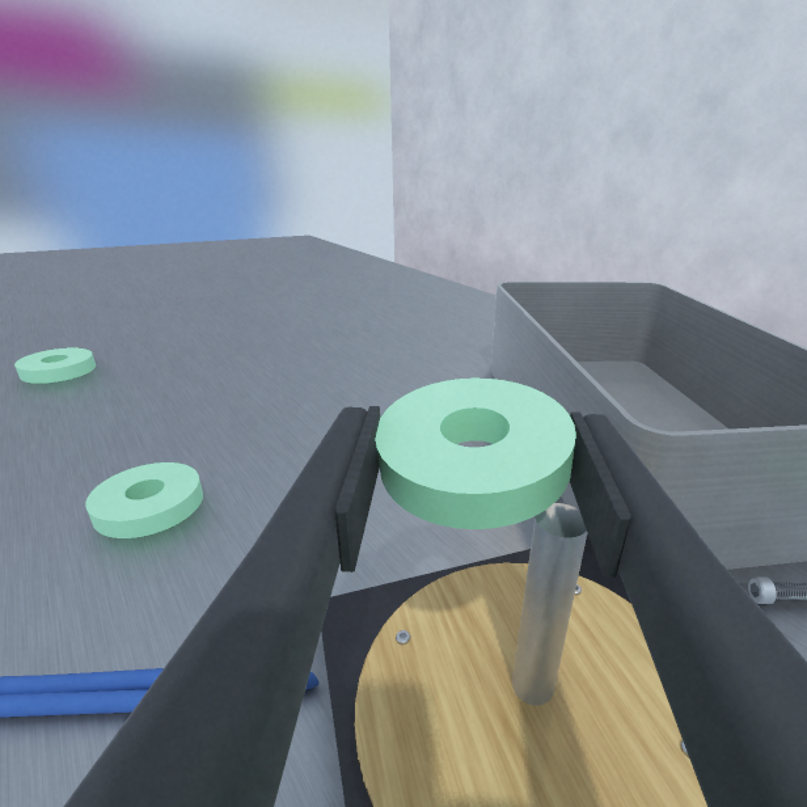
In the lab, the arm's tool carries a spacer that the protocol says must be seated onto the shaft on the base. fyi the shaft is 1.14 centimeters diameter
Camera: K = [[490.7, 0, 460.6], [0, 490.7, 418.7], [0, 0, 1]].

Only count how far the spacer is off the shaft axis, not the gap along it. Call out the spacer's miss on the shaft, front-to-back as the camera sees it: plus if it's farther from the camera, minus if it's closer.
+5 mm
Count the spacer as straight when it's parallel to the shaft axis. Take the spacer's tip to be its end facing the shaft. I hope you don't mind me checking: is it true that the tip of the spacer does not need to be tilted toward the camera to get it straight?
No
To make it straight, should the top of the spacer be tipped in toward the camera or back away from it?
It should be tipped 6.2 degrees back away from the camera.
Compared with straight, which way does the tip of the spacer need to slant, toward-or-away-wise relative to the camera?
Toward the camera
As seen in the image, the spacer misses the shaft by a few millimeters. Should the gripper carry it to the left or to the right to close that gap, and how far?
To the right, 20 mm
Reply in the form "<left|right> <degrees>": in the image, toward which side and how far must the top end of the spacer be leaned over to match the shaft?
right 2.6
